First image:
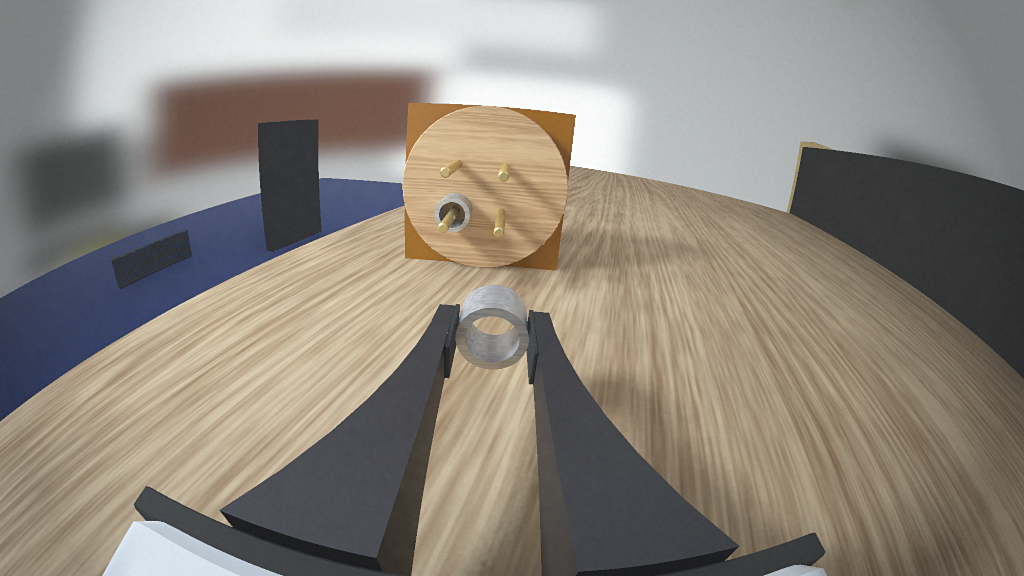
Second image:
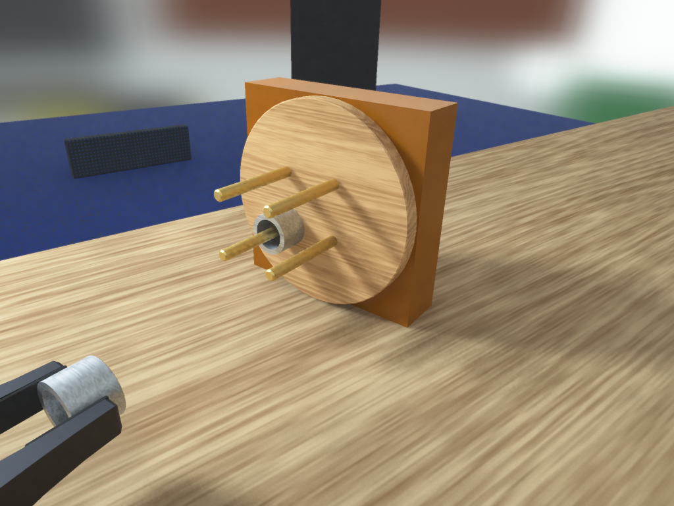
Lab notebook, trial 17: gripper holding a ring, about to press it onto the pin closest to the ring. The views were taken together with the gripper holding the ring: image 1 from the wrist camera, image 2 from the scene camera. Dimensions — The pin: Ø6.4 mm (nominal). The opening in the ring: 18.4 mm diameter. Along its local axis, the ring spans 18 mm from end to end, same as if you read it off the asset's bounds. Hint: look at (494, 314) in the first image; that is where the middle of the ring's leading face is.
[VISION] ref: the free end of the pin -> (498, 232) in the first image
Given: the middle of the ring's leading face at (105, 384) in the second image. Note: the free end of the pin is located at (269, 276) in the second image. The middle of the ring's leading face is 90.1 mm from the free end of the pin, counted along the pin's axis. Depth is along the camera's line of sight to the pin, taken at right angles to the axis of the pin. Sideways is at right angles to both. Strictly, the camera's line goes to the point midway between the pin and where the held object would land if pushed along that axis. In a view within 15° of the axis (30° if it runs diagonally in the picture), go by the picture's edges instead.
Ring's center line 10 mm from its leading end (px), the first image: (492, 327)
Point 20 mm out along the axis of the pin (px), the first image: (497, 242)
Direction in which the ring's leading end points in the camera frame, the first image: [-0.01, -0.42, 0.91]
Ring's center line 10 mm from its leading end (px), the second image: (80, 399)
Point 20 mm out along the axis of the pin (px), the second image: (239, 292)
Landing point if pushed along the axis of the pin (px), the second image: (272, 287)
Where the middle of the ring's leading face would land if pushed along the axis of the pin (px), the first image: (501, 242)
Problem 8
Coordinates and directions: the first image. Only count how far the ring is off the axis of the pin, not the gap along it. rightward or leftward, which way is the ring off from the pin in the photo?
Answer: rightward
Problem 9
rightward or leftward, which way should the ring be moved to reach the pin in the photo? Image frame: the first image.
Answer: leftward
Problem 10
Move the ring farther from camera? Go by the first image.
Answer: No
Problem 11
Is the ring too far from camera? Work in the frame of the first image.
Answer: Yes
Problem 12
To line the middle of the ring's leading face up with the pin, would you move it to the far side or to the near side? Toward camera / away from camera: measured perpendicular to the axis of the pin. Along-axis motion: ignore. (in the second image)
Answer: Near side
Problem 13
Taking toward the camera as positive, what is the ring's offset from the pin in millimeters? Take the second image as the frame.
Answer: -2.4 mm
